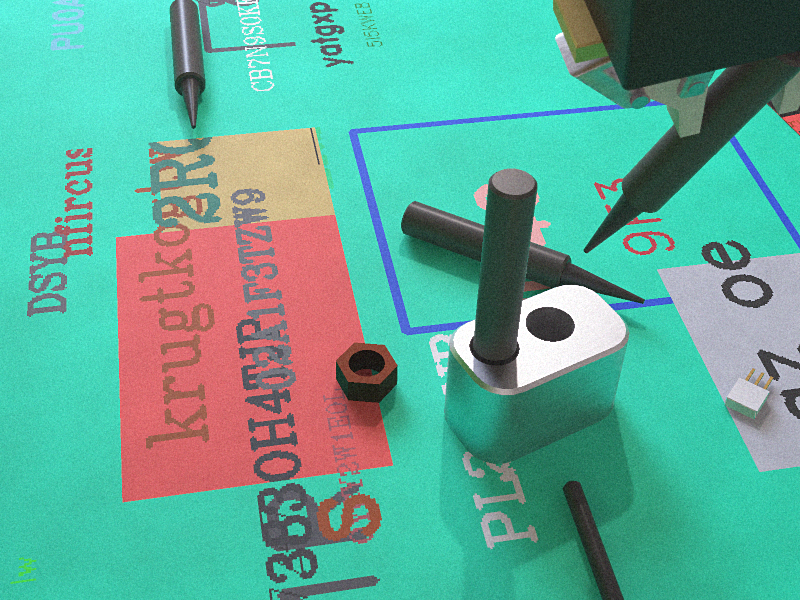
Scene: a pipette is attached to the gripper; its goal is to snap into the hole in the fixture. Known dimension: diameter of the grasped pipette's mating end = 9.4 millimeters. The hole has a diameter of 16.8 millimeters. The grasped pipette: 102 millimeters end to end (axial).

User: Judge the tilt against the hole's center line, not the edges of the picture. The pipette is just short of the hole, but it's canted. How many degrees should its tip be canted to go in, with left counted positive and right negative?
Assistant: -23.6°
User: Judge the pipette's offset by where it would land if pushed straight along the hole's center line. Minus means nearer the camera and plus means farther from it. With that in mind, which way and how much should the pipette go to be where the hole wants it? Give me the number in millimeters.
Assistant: -4.5 mm
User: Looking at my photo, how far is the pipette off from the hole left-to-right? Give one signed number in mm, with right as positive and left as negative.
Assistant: +7.6 mm
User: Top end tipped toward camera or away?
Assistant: toward
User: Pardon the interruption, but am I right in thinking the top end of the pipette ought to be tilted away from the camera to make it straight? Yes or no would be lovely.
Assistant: Yes
